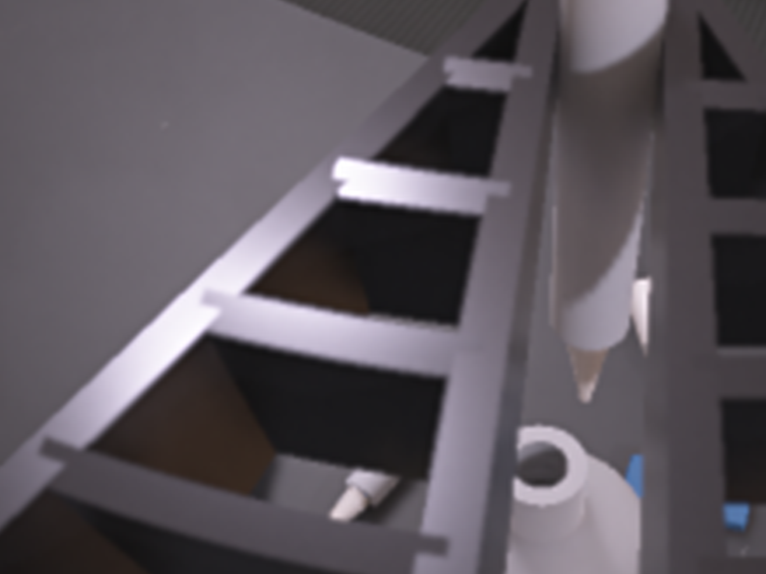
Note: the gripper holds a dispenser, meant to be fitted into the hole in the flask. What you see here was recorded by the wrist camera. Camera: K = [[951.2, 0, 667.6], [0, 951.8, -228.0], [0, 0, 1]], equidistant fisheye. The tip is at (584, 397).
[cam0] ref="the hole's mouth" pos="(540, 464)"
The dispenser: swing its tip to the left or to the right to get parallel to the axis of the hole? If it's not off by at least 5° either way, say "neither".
neither
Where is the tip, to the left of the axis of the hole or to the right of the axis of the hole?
Right
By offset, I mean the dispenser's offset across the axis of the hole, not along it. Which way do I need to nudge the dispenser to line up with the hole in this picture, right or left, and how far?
Left, 6.9 mm
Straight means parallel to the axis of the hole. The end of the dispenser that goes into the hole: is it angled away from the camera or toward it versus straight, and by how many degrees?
Toward the camera, 3.7°
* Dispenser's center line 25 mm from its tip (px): (591, 305)
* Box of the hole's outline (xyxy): [512, 441, 568, 489]
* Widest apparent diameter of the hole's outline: 57 px
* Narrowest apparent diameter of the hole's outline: 48 px
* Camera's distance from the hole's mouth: 18.2 cm
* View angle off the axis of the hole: 23.2°
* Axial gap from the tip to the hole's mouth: 30.9 mm
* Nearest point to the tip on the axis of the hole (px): (539, 389)
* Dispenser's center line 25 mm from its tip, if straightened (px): (590, 315)
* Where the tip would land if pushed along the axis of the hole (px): (579, 471)
